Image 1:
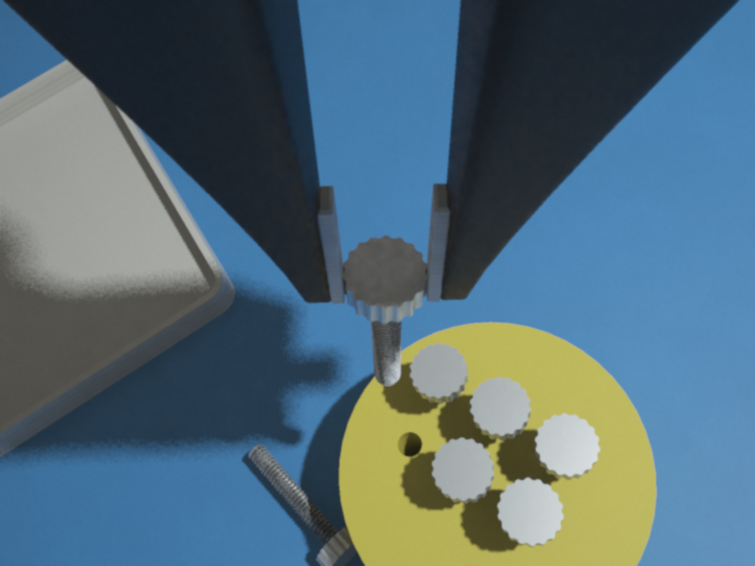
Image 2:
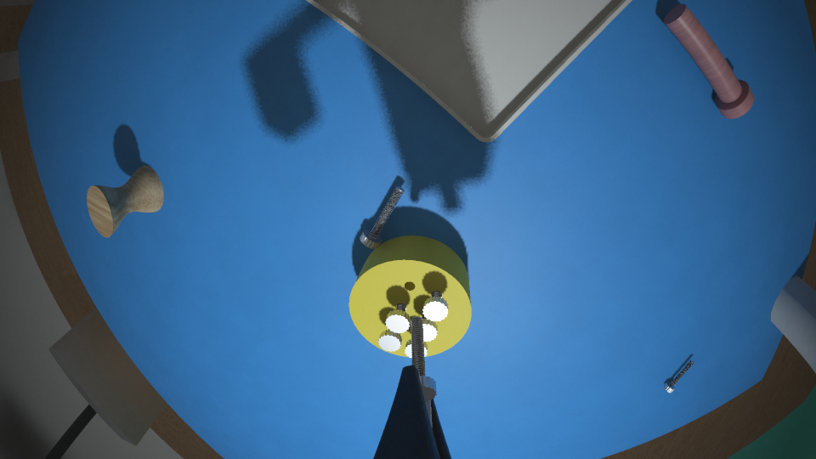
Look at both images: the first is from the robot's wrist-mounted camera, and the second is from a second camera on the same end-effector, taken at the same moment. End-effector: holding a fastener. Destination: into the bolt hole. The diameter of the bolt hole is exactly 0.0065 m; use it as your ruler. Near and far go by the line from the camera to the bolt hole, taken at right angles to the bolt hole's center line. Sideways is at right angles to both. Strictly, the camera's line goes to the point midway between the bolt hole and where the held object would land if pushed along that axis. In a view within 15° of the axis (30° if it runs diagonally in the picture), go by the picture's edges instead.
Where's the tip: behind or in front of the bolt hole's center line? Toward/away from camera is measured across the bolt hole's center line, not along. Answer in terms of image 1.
Behind
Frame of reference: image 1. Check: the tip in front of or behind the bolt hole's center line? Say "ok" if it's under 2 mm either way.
Behind
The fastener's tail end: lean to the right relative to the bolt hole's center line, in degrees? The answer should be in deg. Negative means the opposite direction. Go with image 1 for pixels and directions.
10
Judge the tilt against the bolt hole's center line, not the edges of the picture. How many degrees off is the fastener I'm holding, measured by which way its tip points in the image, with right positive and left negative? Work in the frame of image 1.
-10°
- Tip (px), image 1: [387, 374]
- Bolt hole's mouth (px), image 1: [409, 444]
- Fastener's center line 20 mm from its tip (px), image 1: [386, 334]
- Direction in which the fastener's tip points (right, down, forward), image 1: [0.01, 0.51, 0.86]
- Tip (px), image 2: [416, 320]
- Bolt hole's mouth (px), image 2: [409, 286]
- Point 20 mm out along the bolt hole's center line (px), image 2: [405, 305]
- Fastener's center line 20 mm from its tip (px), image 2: [417, 350]
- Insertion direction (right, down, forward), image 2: [0.12, -0.39, 0.91]
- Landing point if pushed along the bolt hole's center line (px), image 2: [422, 283]
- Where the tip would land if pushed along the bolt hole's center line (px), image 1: [408, 414]
